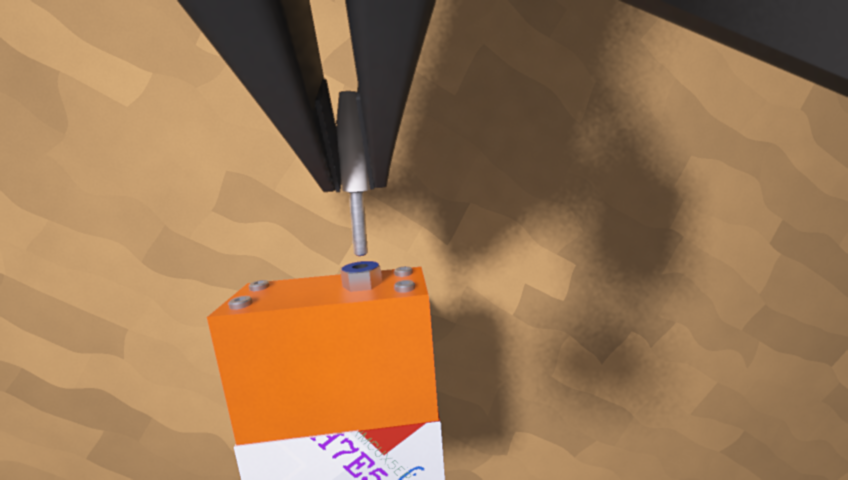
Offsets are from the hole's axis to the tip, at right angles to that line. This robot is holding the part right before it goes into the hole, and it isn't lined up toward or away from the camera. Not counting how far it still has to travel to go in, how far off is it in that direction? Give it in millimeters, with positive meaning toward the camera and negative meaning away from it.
-5.6 mm

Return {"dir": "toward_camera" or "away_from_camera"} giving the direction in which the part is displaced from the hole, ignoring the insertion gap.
{"dir": "away_from_camera"}

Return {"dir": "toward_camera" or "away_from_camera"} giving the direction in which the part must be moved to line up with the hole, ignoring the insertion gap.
{"dir": "toward_camera"}

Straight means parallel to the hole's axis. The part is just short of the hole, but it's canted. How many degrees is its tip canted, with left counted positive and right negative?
+2°
